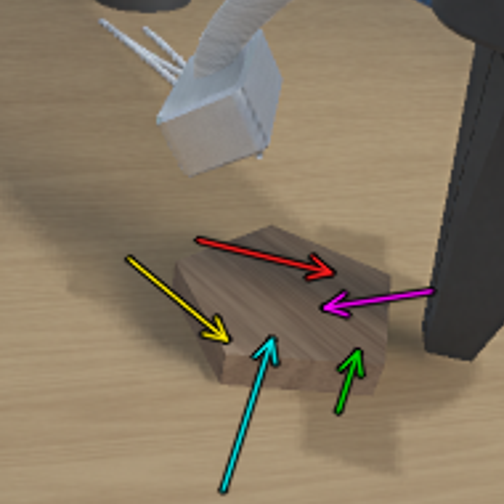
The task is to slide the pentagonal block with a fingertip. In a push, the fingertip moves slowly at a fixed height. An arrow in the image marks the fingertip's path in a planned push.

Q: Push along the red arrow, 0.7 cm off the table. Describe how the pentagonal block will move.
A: It slides, and turns clockwise by about 40° (seen from above).

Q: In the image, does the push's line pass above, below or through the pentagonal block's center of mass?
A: Above it

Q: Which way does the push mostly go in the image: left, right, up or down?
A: right

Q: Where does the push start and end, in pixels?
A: From [198, 240] to [330, 272]
